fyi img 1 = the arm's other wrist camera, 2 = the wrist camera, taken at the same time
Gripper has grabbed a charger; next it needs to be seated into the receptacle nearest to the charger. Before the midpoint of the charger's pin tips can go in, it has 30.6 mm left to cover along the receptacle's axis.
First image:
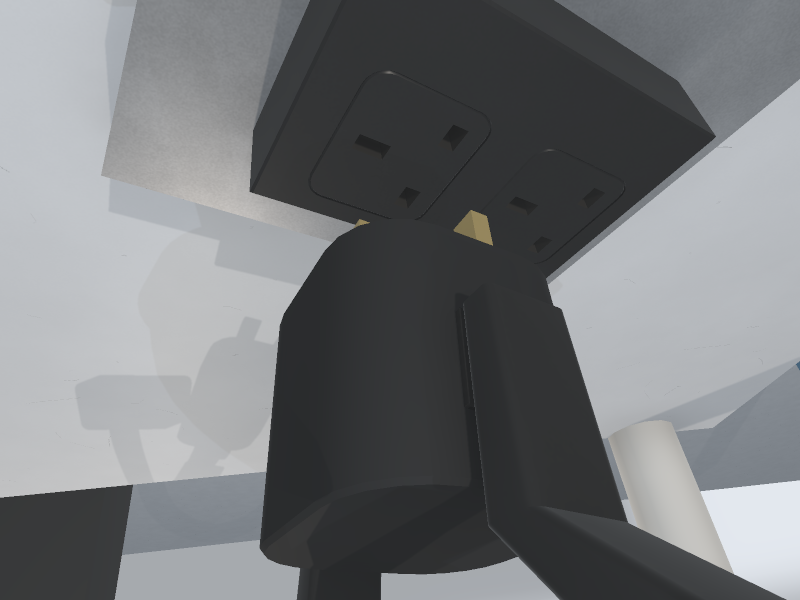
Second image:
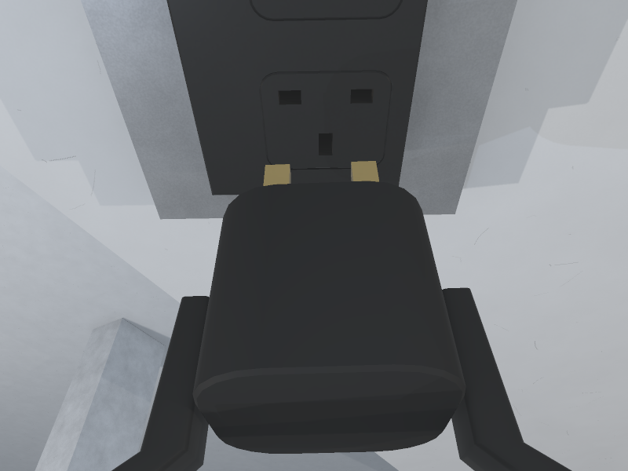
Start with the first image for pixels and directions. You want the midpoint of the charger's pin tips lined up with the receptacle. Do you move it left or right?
Right
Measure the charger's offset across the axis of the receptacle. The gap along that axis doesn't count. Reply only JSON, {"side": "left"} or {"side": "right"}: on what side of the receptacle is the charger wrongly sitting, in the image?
{"side": "left"}
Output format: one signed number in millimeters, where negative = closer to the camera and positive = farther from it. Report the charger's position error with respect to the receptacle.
-4
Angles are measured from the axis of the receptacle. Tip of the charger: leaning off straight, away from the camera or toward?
Away
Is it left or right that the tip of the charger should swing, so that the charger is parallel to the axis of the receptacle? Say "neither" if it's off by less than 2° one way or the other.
Left
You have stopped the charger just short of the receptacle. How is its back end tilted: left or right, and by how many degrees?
Left, 3.2°
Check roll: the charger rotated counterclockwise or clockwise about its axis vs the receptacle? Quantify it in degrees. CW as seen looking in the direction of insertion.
1.4° counterclockwise
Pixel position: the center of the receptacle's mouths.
(397, 157)
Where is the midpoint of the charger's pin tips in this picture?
(403, 240)
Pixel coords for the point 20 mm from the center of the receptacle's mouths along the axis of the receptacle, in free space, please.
(407, 215)
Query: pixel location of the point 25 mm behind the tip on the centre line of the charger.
(411, 338)
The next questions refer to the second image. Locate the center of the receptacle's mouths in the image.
(325, 124)
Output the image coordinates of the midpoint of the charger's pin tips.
(321, 194)
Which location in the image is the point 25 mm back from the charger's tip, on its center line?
(324, 266)
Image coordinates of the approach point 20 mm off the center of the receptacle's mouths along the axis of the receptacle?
(327, 161)
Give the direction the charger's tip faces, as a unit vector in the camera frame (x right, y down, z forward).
[-0.01, -0.75, 0.66]
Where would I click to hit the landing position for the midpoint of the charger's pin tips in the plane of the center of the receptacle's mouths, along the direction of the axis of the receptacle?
(319, 134)
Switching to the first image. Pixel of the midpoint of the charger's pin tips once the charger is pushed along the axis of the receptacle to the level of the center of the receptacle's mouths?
(389, 146)
